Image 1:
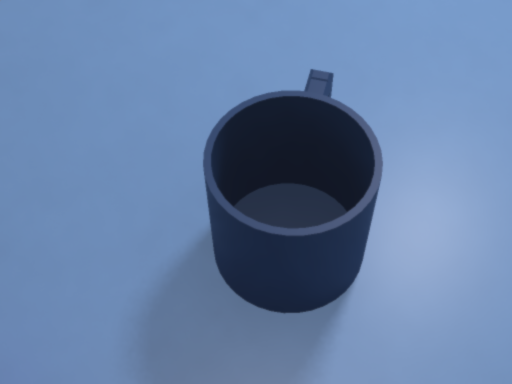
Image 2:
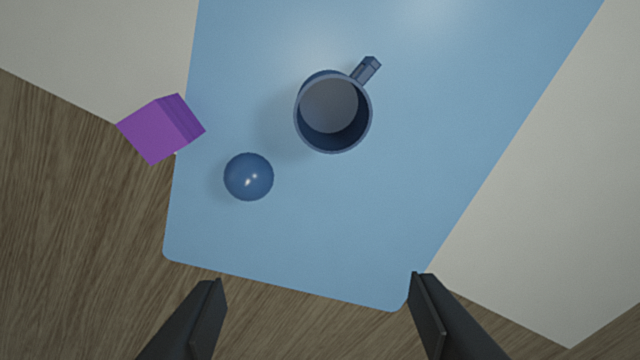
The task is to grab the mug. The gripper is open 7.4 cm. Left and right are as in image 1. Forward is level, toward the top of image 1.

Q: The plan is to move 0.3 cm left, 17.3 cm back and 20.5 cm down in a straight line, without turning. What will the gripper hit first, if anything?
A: Nothing
